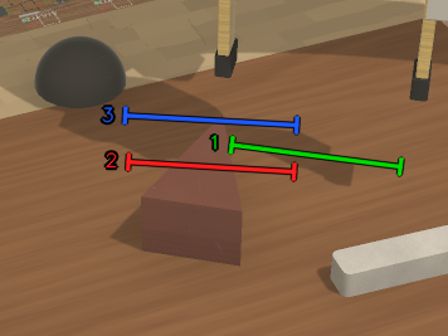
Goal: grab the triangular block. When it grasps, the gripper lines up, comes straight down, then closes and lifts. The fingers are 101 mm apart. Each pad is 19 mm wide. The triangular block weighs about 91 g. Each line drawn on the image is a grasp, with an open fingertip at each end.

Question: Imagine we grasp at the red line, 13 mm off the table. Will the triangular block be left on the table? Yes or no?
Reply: No
